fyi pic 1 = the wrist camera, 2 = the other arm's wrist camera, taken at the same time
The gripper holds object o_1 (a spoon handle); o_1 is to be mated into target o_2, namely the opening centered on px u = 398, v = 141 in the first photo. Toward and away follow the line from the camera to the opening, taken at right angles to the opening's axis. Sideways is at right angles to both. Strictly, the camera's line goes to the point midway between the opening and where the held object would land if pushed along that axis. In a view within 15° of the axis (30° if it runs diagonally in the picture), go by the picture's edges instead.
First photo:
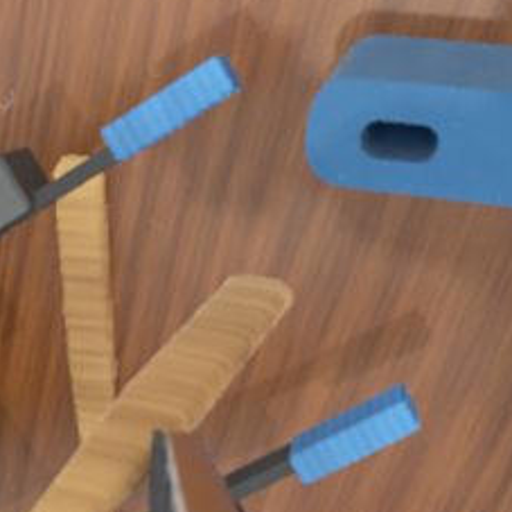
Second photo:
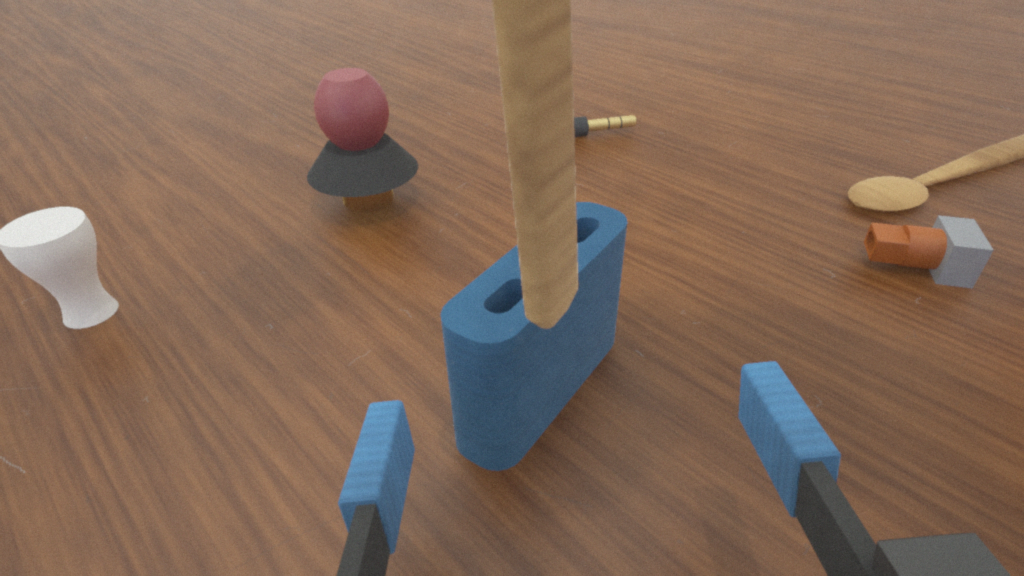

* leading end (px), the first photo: [264, 286]
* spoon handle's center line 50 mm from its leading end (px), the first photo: [180, 383]
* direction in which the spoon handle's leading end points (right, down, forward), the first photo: [0.36, -0.46, 0.81]
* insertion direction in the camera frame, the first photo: [0.29, -0.50, 0.82]
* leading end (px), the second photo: [553, 314]
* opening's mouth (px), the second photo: [508, 295]
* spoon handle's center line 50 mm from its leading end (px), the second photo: [536, 53]
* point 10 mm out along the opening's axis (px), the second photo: [507, 263]
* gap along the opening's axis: 20.2 mm
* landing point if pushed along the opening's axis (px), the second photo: [551, 387]
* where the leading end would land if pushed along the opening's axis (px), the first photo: [282, 252]
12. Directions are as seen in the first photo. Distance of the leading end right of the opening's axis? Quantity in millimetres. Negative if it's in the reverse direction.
-11.8
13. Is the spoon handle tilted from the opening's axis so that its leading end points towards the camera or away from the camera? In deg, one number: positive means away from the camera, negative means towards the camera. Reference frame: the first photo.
0
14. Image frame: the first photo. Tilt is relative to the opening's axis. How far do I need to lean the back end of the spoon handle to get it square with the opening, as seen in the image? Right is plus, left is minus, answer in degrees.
5°
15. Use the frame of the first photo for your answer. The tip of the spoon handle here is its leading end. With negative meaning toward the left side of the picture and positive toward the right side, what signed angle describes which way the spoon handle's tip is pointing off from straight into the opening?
+5°
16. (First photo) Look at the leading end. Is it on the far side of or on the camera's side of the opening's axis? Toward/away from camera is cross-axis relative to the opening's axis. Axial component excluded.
far side
